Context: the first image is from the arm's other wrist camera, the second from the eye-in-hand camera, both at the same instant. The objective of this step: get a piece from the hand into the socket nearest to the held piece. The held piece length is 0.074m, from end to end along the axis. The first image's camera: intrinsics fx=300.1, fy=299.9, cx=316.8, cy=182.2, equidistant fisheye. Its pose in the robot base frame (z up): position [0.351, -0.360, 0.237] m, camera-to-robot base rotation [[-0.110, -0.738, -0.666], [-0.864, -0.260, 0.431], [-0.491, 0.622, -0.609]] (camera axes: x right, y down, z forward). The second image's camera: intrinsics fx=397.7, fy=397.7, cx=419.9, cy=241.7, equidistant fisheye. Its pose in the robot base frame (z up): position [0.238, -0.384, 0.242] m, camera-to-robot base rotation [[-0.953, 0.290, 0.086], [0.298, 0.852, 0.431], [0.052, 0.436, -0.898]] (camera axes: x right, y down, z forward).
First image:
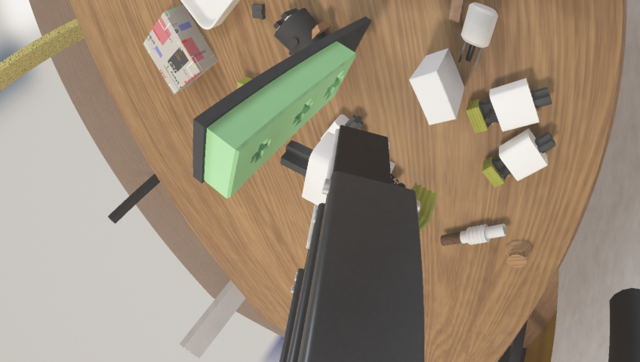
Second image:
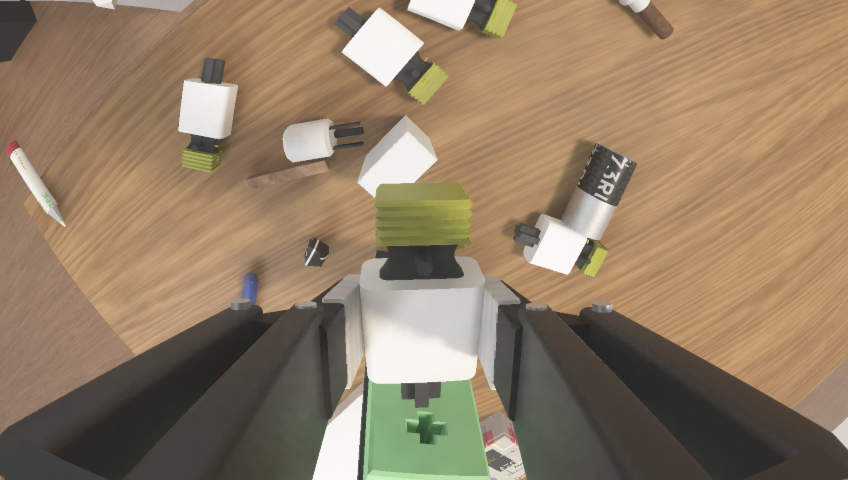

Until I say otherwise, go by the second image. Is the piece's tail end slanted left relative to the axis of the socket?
Yes
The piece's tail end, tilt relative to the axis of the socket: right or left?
Left
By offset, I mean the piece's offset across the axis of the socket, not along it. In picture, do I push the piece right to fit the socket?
Yes
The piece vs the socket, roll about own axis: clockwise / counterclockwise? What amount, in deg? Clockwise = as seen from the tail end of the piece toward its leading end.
Counterclockwise, 1°
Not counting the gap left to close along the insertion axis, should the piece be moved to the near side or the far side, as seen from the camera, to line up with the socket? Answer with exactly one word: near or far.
near
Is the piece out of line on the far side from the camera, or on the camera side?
On the far side from the camera, 4.3 mm.
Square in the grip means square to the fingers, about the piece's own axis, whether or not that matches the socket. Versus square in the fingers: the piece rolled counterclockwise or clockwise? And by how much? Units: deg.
Counterclockwise, 4°
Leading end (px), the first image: (287, 152)
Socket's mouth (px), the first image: (260, 151)
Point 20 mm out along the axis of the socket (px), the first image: (292, 174)
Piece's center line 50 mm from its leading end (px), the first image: (379, 198)
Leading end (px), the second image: (420, 394)
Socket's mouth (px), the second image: (426, 427)
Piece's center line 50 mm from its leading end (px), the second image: (421, 270)
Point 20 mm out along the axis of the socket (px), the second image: (439, 391)
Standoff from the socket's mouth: 11.3 mm
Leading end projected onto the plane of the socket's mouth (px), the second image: (414, 414)
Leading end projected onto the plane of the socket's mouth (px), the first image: (269, 139)
